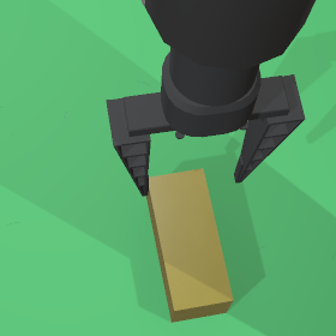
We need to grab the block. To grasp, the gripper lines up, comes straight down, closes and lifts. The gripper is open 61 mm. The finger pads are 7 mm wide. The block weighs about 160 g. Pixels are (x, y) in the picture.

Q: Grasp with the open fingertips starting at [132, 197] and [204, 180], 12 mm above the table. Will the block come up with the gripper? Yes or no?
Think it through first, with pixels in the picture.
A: Way in: clear.
The fingers overlap it by 24 mm from their tips.
Width at the pads: 44 mm
Once gripped, the pads press on it head-on.
Weight: about 160 g
Center of mass: [187, 246], 54 mm horizontally from the middle of where it's gripped
The pads can hold that.
Answer: Yes
